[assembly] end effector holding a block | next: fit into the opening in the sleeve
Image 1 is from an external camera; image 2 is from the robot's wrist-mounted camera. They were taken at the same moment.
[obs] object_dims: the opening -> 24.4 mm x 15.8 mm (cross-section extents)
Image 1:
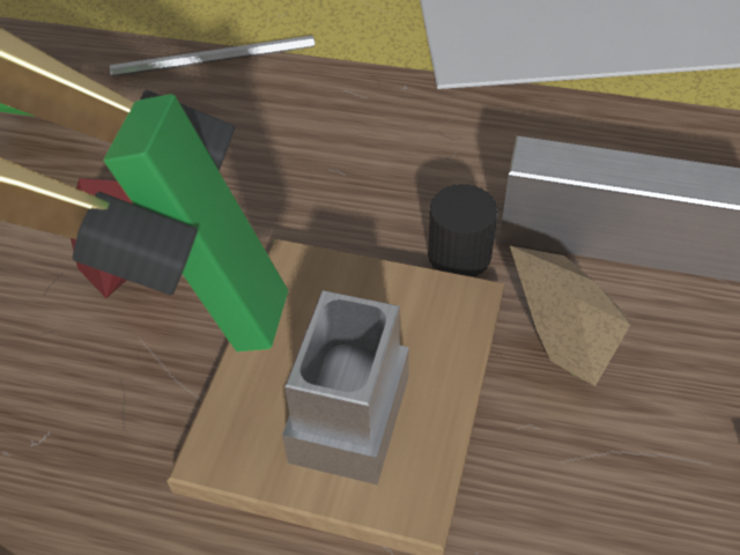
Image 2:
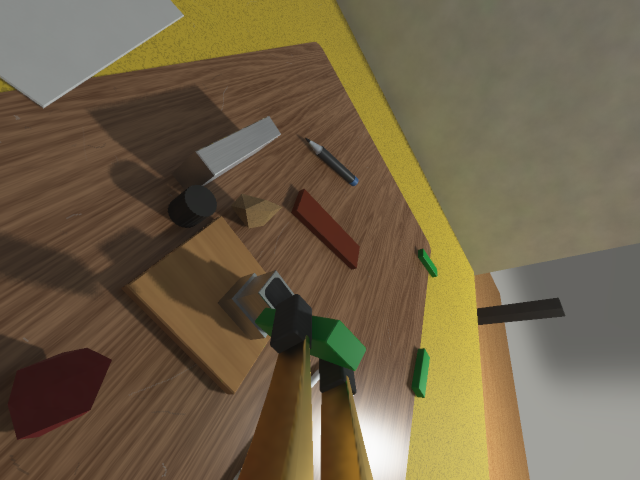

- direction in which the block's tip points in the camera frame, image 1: [0.32, 0.66, 0.68]
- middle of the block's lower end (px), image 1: (262, 320)
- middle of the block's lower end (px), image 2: (271, 325)
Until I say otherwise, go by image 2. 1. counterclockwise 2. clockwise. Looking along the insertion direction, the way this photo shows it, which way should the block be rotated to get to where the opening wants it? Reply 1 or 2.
2
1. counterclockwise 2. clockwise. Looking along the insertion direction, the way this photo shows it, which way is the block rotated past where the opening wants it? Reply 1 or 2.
1
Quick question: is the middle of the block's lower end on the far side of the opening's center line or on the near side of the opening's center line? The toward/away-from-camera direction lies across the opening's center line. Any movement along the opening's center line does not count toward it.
near side
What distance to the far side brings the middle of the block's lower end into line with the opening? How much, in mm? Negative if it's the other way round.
14.4
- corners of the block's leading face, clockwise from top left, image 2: (265, 306), (288, 328), (277, 343), (253, 322)
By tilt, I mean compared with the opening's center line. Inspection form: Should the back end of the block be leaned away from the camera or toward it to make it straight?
The back end should be leaned 15° away from the camera.
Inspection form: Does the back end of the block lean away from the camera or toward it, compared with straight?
The back end leans 15° toward the camera.
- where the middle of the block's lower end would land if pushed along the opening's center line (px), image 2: (266, 326)
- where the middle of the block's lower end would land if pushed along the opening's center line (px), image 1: (265, 331)
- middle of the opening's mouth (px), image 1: (344, 344)
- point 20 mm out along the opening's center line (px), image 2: (308, 293)
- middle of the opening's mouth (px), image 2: (282, 299)
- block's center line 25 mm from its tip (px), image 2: (297, 332)
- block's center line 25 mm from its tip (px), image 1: (215, 245)
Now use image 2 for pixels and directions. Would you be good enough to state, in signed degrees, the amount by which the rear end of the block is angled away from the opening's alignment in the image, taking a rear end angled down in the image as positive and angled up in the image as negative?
+10°
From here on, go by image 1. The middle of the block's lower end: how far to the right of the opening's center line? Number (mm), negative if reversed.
-17.7
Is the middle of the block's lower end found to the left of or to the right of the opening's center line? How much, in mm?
17.7 mm left
